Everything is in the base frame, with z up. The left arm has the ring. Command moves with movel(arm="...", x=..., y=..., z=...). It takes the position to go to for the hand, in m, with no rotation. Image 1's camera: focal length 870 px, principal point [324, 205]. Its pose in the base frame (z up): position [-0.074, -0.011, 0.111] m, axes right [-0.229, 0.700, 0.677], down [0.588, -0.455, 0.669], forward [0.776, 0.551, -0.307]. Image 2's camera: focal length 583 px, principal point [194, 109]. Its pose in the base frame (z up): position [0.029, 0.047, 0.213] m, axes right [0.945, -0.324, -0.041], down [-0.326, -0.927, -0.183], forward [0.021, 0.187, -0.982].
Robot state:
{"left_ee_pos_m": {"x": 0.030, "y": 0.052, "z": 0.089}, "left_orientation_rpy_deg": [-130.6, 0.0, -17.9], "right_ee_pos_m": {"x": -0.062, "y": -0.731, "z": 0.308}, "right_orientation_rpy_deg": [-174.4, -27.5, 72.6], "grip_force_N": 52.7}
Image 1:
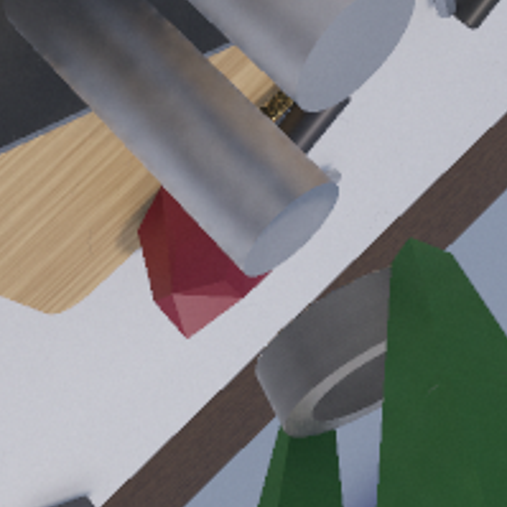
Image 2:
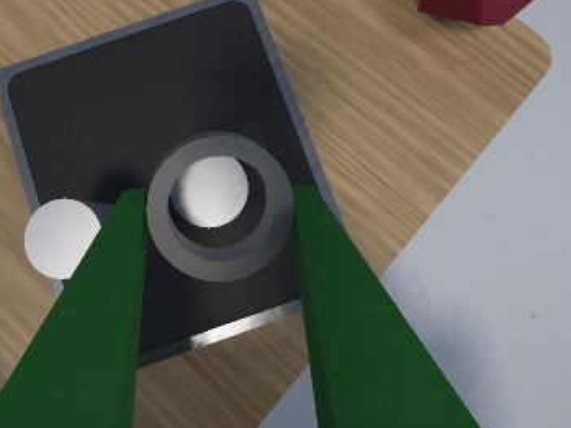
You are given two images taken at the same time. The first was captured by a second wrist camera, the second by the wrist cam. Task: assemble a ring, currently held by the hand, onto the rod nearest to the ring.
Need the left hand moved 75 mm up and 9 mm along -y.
movel(arm="left", x=0.030, y=0.043, z=0.164)

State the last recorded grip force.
52.7 N

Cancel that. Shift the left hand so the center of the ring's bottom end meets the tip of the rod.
movel(arm="left", x=0.029, y=0.056, z=0.073)
